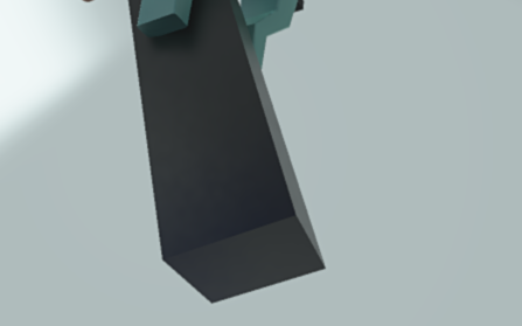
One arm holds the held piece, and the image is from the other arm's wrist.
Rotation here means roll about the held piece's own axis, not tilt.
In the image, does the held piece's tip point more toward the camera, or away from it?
toward
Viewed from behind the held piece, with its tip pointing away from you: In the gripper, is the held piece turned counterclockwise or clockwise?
counterclockwise
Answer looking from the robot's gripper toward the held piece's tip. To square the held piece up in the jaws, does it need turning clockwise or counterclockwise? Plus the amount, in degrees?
clockwise, 12°
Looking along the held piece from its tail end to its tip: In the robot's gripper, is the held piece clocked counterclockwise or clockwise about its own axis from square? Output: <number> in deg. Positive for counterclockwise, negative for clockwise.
12
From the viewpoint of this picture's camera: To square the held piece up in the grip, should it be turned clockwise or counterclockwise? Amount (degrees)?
counterclockwise, 12°
